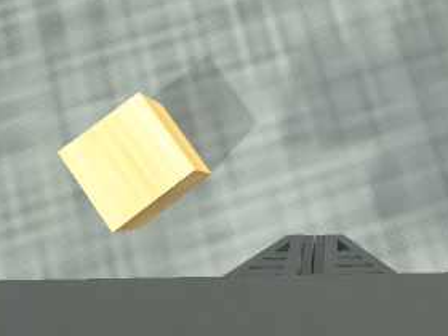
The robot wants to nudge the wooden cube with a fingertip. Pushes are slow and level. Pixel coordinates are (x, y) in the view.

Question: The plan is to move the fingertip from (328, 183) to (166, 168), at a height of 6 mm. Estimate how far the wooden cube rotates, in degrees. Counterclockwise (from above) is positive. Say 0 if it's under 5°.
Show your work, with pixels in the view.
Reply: In the view, it goes mostly left.
The center of mass is at (139, 163). Projected to the push's height, it's at (144, 164).
The push's line passes through the center of mass.
Pushing left, through the center of mass, slides it with almost no turn.
Answer: 0
